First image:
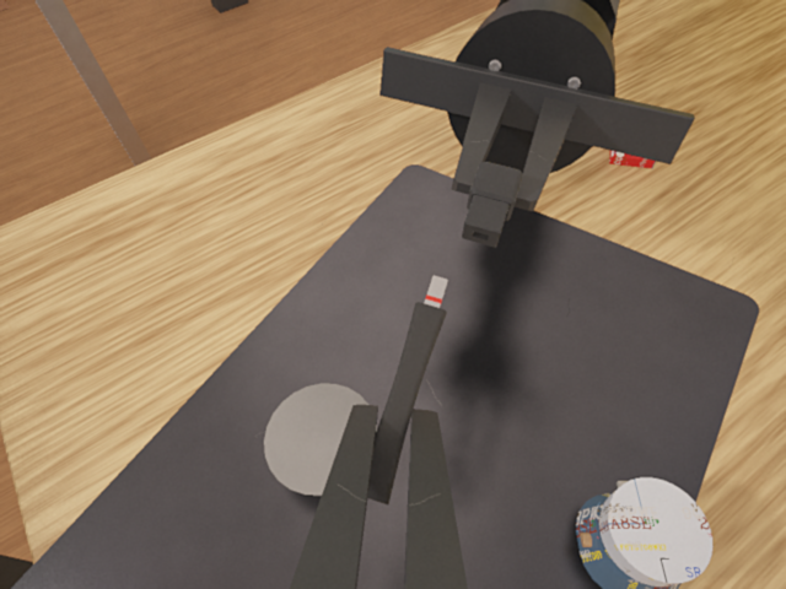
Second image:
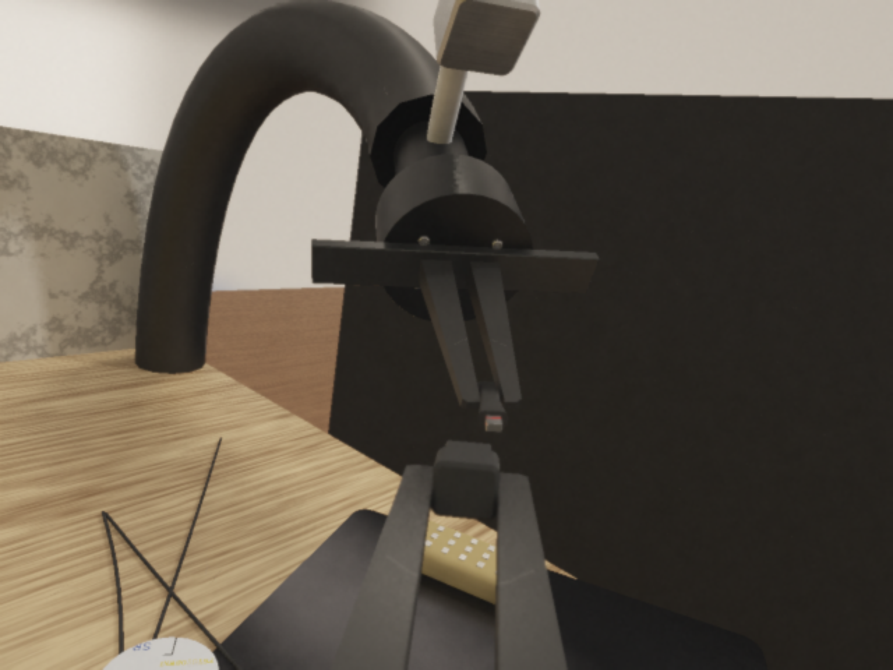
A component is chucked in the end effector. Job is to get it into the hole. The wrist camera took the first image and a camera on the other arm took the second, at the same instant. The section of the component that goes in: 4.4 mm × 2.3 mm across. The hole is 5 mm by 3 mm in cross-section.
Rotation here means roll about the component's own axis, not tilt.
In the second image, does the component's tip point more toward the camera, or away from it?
toward
